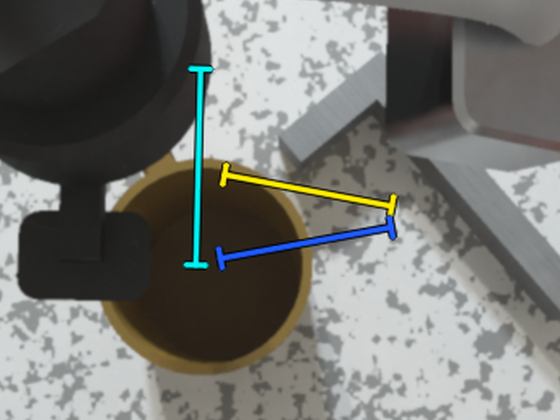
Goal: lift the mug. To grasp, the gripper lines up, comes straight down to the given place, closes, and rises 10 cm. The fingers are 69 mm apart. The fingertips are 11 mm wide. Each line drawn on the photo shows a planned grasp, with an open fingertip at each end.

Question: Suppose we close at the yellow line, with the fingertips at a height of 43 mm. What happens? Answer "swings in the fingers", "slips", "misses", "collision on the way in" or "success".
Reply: collision on the way in
